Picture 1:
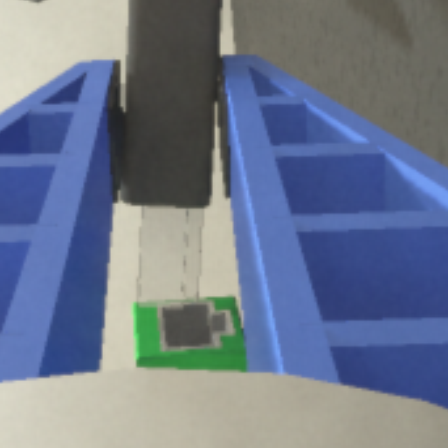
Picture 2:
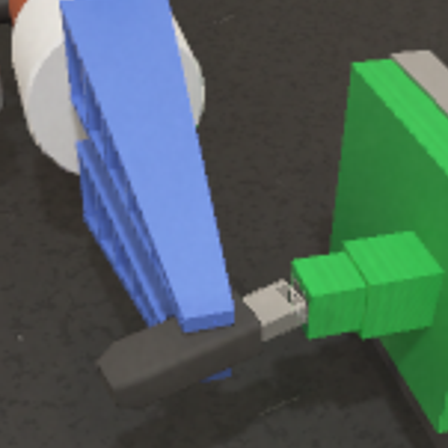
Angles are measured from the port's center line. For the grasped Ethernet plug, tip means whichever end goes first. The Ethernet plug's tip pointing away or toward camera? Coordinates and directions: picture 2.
away
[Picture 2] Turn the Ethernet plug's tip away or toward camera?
toward
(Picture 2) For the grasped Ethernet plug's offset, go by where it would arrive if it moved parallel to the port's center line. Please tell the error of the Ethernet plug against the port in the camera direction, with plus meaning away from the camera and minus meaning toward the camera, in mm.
-5.4 mm
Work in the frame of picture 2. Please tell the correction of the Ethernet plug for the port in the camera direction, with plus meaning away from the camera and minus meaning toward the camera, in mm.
+5.4 mm
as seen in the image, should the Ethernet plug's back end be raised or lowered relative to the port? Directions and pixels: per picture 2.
it should be raised.
